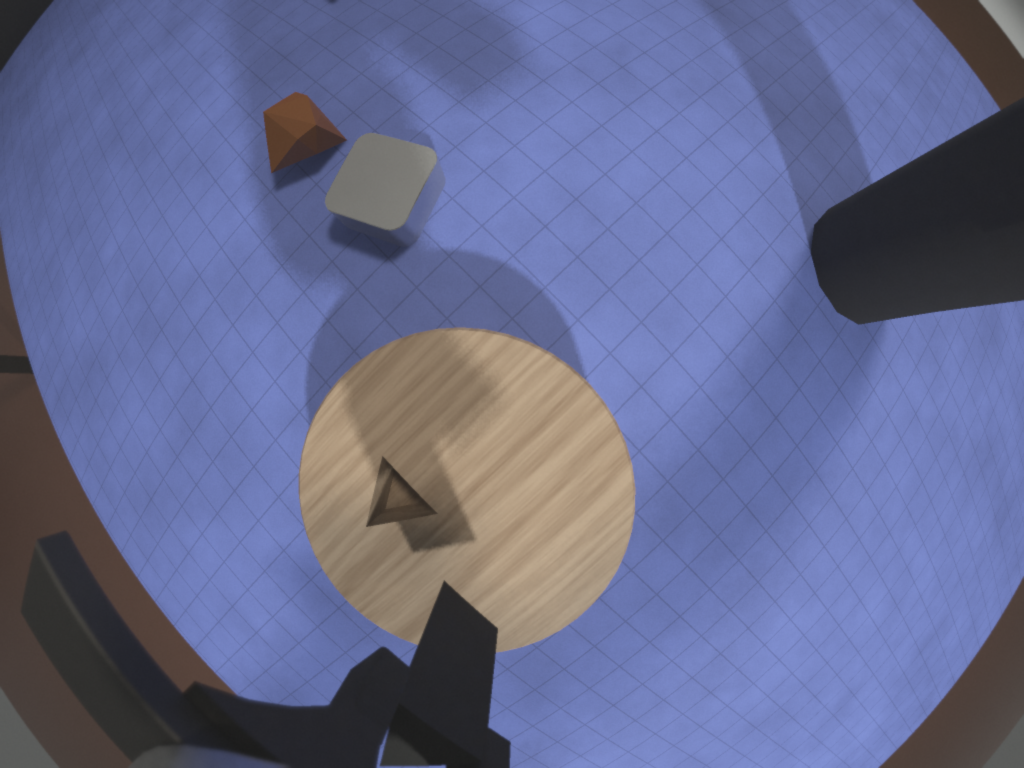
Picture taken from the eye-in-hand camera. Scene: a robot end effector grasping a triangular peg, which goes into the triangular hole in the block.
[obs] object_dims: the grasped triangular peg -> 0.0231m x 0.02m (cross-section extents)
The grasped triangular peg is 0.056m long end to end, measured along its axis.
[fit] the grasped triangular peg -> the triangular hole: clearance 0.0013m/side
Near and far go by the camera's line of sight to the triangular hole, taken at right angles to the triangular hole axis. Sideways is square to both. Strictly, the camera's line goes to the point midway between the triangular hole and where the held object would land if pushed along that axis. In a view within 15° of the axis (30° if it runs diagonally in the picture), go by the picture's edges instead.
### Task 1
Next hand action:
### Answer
Shift the triangular peg 36.6 mm left and 14.8 mm to the near side. Then push it straight in.
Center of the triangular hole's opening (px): (394, 499)
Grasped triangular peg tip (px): (456, 616)
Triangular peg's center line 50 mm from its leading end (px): (424, 726)
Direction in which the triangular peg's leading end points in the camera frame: [0.02, 0.00, 1.00]
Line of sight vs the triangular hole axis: 22 degrees
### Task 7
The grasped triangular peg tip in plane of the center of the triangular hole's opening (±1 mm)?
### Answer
No
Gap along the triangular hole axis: 24.5 mm
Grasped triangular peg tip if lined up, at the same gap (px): (371, 519)
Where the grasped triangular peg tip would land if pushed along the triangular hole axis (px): (465, 583)
